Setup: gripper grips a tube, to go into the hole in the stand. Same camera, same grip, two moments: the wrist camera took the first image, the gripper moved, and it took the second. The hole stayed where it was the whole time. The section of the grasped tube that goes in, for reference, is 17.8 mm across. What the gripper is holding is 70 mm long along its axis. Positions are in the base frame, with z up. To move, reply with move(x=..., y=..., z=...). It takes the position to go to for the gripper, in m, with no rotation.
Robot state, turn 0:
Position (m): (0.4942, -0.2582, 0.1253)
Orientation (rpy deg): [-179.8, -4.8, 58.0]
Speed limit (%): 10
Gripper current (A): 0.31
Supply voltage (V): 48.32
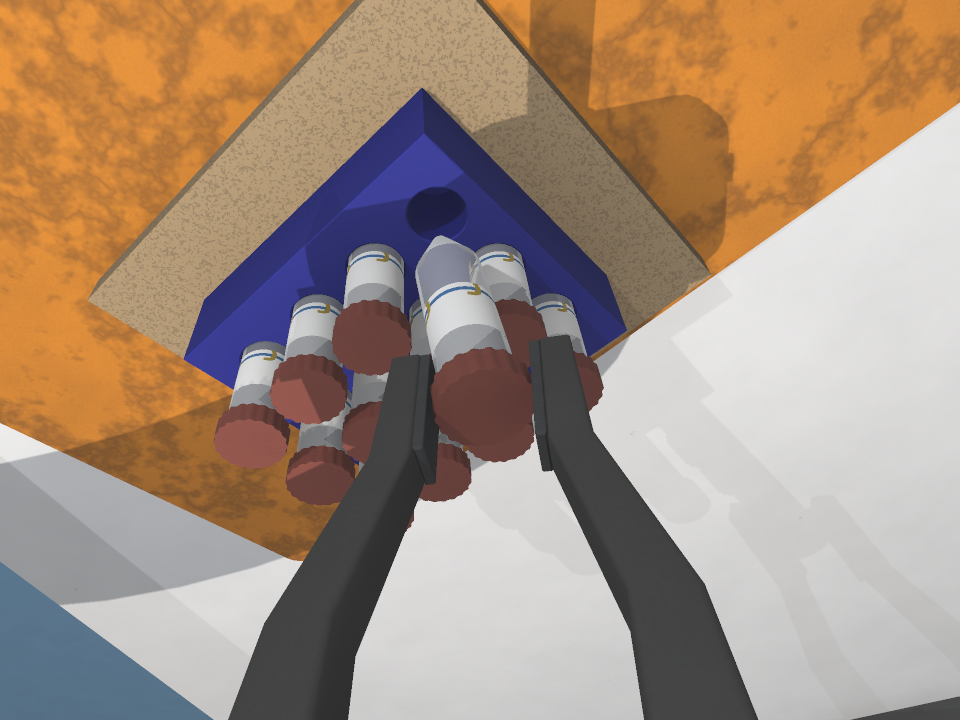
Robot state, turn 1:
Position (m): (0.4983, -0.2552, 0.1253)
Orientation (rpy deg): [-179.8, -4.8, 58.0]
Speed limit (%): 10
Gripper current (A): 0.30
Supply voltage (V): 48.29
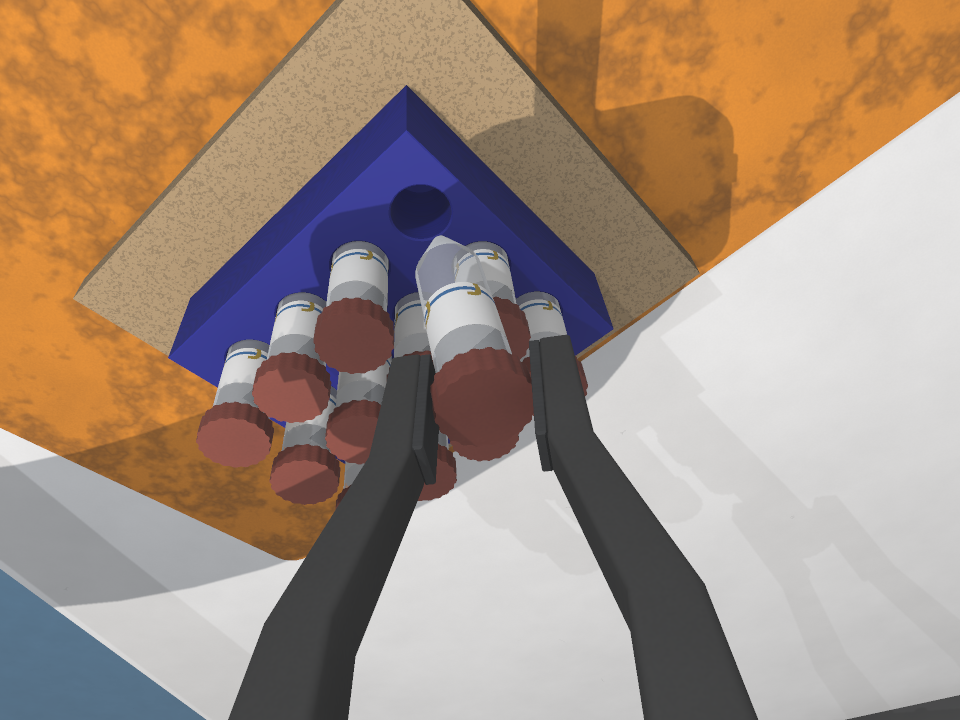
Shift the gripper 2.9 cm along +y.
move(x=0.4983, y=-0.2262, z=0.1253)
